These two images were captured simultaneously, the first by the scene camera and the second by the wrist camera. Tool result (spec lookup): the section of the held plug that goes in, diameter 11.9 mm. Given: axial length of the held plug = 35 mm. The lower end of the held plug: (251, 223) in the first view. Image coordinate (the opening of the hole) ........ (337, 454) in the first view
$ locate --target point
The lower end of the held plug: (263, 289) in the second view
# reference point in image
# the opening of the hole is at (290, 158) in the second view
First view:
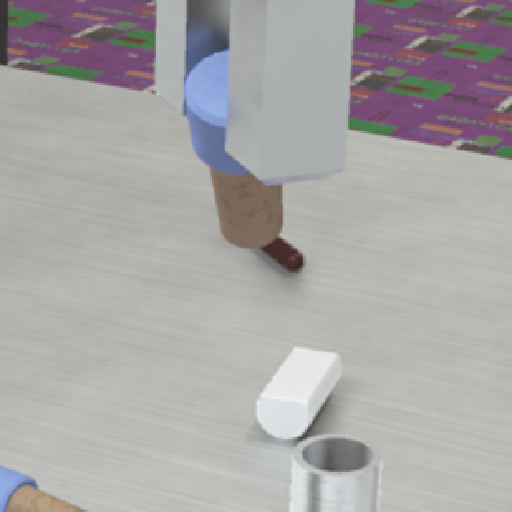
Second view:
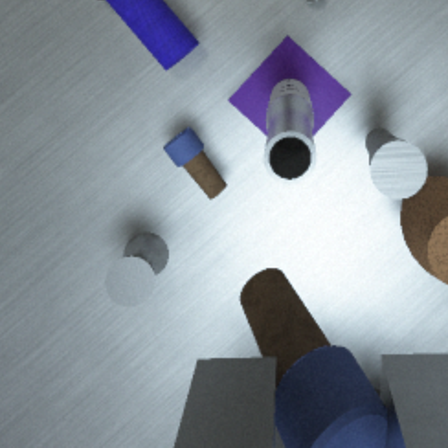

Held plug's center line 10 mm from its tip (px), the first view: (248, 186)
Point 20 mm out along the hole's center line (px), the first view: (343, 351)
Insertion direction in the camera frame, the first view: [-0.07, 0.96, 0.26]
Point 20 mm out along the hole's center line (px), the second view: (290, 179)
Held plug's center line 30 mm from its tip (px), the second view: (333, 422)
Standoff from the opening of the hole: 44 mm
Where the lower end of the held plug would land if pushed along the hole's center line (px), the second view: (270, 212)
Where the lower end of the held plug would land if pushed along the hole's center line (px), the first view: (242, 457)
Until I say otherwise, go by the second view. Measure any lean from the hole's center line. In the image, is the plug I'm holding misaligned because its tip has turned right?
No
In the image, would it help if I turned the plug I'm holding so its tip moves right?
Yes
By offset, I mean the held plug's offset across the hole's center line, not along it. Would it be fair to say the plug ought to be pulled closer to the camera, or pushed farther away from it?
pulled
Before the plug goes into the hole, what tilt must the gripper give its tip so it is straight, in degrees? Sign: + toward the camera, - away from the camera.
-17°
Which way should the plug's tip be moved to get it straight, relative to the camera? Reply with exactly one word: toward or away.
away
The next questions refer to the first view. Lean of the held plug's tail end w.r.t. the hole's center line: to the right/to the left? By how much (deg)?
Left, 4 deg
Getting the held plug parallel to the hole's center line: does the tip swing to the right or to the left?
Left
